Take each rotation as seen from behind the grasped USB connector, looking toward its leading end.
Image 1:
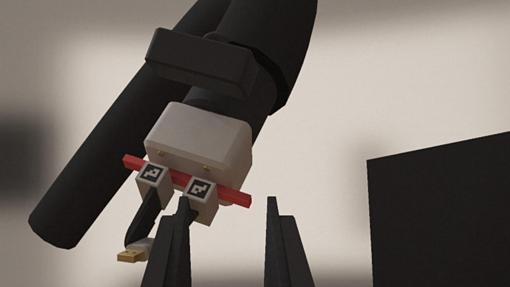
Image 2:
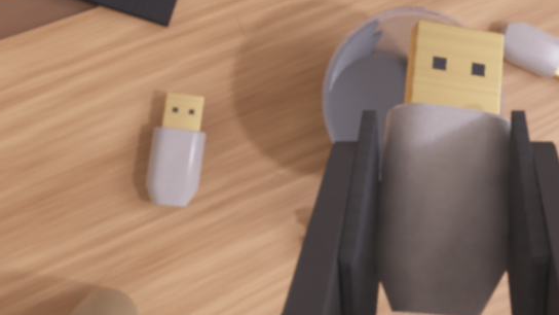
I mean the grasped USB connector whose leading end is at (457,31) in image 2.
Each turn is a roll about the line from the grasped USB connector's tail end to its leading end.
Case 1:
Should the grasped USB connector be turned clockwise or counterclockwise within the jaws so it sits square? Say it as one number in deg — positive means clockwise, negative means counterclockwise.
-15
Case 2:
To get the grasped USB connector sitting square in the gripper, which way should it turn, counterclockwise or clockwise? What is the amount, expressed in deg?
Counterclockwise, 15°
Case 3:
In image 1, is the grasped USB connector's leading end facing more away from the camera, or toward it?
Toward
